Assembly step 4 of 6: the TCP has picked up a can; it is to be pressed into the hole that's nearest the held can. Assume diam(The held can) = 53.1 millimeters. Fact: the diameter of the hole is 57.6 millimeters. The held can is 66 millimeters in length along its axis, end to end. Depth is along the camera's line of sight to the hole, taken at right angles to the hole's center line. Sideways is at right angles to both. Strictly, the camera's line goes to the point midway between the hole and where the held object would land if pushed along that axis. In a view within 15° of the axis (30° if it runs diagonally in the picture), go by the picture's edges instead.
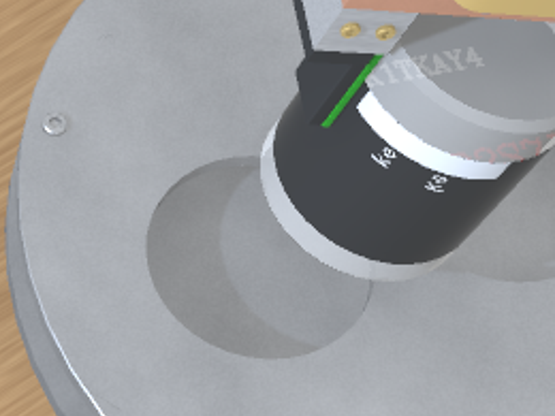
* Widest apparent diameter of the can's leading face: 201 px
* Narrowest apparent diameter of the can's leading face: 151 px
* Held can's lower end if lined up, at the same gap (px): (276, 225)
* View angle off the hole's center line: 31°
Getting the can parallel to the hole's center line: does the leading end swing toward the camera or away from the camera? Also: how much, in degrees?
Away, 9°
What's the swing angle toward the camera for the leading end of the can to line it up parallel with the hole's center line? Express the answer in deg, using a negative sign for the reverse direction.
-9
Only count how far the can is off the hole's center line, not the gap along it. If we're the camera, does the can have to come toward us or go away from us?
toward us
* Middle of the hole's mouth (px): (260, 255)
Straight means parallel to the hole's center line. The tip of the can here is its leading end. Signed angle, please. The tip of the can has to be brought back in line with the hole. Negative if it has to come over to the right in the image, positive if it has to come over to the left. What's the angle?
-7°
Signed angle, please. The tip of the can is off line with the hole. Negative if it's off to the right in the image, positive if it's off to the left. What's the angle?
7°
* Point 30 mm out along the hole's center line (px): (291, 197)
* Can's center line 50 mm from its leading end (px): (459, 71)
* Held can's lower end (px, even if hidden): (359, 192)
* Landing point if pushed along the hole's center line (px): (340, 223)
